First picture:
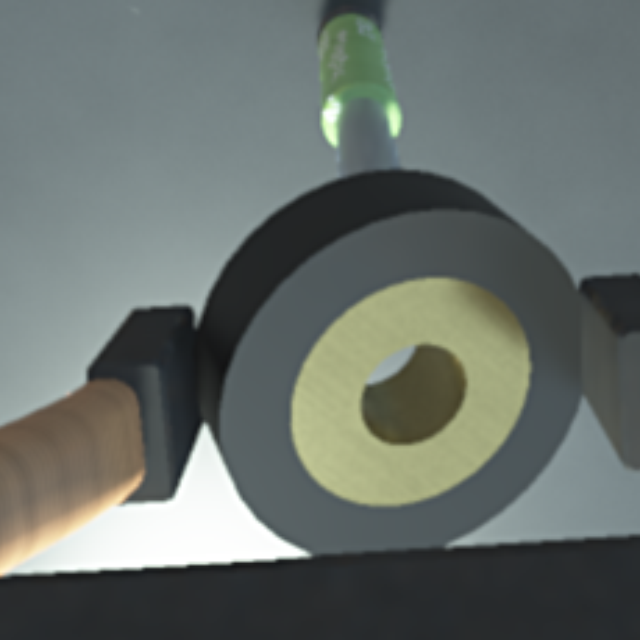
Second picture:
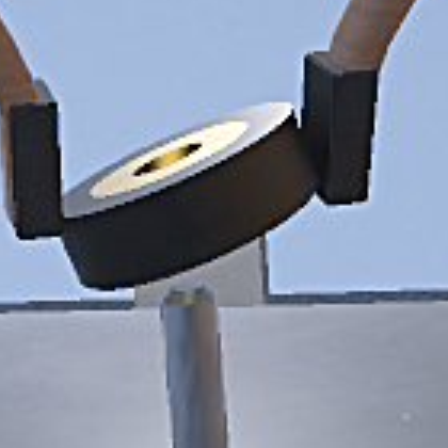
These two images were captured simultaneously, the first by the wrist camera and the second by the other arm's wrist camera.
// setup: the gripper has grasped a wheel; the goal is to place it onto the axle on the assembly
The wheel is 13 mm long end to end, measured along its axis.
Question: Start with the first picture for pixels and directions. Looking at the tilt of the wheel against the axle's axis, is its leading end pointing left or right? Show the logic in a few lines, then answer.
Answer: Leading end at [370, 338]
10 mm back along its center line: [403, 381]
If it were straight, that would be at [375, 386]
The difference has a component of 28.3 px right
At about 9.45 px/mm, that's 28.3 / 9.45 = 3.0 mm
Its back end leans asin(3.0 / 10) = 17° that way, so its leading end points left
So: Left
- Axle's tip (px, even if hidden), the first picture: [388, 299]
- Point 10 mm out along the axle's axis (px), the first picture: [394, 341]
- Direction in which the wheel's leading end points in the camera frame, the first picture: [-0.33, -0.35, 0.87]
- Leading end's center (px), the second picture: [198, 233]
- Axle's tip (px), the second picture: [186, 286]
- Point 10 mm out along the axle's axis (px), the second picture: [181, 225]
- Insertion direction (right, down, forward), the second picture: [0.12, 0.94, 0.33]
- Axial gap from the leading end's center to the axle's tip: 8.4 mm
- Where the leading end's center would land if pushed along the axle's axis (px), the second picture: [202, 283]
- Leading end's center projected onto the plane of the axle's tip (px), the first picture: [366, 302]
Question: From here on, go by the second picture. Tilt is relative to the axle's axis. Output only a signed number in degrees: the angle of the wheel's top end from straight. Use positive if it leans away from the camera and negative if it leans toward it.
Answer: -4
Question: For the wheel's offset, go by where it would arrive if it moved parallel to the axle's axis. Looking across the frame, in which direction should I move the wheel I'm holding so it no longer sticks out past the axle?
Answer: To the left.
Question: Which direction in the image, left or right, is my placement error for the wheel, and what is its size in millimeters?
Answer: Right, 2.6 mm
